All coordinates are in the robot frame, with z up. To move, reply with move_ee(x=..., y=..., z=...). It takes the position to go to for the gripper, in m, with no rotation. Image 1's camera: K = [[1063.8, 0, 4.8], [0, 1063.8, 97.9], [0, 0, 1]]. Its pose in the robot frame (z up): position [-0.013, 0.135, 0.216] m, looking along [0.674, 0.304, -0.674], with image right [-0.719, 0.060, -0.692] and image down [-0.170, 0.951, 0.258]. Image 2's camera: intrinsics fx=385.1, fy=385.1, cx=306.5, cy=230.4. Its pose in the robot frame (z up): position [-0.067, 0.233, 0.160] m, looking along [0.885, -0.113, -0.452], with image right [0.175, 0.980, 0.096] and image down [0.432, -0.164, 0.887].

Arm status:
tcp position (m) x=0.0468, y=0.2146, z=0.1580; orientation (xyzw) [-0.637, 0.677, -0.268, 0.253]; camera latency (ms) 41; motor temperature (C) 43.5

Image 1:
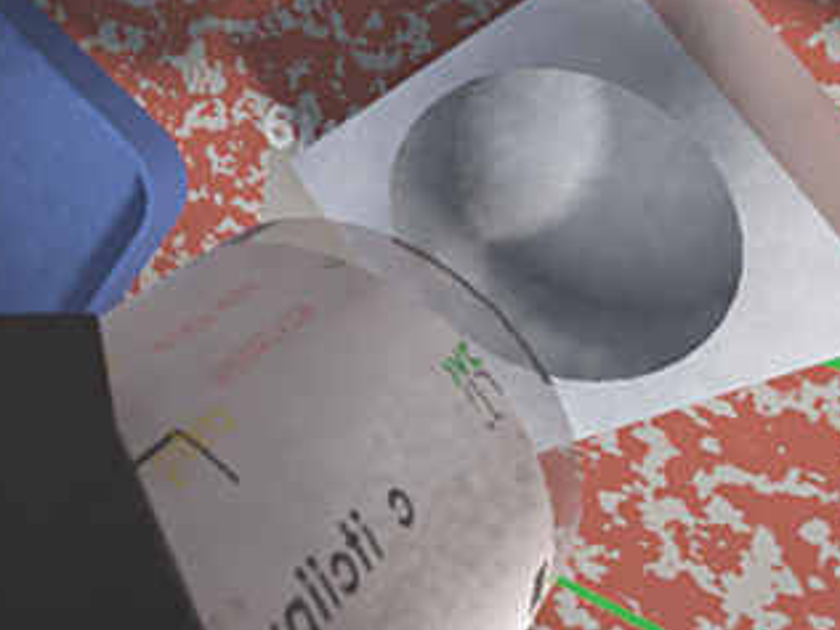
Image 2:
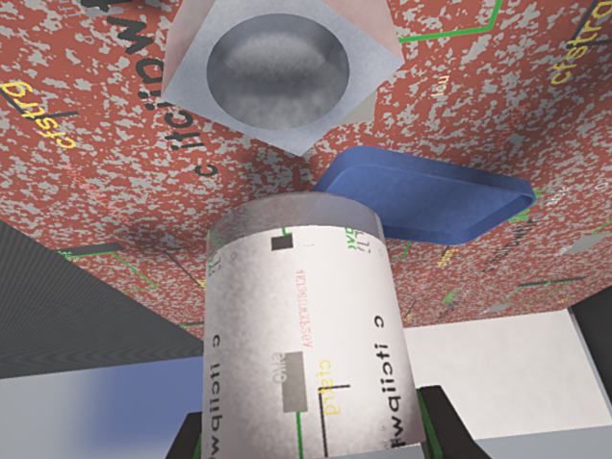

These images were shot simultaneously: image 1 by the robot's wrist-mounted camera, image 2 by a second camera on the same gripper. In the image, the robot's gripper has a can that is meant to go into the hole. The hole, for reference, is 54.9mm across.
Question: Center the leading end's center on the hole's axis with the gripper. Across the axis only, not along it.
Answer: move_ee(x=0.0465, y=0.2141, z=0.1580)
